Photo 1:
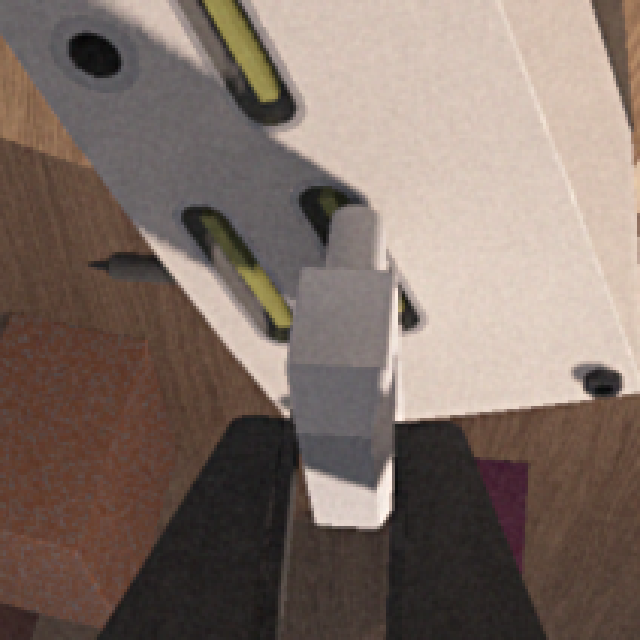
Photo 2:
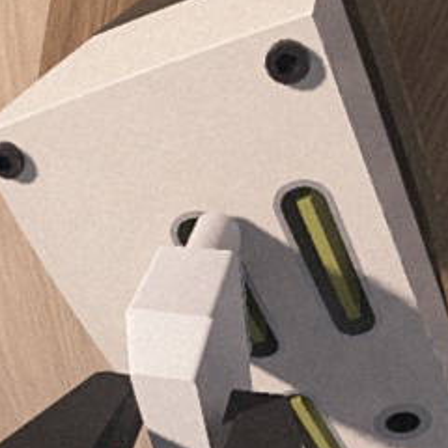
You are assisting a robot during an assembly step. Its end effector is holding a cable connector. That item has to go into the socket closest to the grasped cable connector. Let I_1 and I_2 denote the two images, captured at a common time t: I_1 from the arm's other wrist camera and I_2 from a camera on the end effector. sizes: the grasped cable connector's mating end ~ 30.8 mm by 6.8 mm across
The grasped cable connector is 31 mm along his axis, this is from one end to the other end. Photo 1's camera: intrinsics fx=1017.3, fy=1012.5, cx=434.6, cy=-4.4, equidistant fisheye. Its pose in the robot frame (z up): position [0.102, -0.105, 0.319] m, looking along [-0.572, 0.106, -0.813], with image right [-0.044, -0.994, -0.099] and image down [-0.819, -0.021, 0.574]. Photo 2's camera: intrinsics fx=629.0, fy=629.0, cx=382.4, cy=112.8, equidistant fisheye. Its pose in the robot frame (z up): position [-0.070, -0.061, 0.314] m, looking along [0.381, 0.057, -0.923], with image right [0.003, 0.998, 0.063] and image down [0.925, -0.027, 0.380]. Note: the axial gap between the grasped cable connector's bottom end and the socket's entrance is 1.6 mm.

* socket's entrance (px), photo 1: [361, 264]
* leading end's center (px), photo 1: [363, 281]
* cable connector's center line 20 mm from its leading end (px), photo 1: [349, 405]
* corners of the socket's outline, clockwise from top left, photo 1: [289, 191], [341, 182], [425, 327], [379, 333]
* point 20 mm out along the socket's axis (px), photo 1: [337, 386]
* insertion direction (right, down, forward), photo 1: [0.10, -0.57, 0.81]
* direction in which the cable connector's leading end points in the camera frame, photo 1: [0.03, -0.57, 0.82]
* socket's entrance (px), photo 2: [230, 293]
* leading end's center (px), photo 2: [225, 290]
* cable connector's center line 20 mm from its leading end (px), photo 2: [197, 378]
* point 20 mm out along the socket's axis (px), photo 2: [211, 379]
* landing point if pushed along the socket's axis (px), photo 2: [226, 285]
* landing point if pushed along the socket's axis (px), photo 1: [364, 272]
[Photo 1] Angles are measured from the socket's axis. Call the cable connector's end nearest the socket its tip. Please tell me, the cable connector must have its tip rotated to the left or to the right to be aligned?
To the right.
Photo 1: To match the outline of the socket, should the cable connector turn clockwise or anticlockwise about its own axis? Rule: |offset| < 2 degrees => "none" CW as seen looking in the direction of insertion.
anticlockwise
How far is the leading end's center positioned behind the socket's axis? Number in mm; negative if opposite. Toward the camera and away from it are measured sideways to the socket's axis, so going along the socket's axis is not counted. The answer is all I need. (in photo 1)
1.7
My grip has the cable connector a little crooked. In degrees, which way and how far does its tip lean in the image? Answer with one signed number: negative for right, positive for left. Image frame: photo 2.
-3.5°
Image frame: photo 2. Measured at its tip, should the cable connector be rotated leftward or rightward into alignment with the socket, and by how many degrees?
Leftward, 3.5°
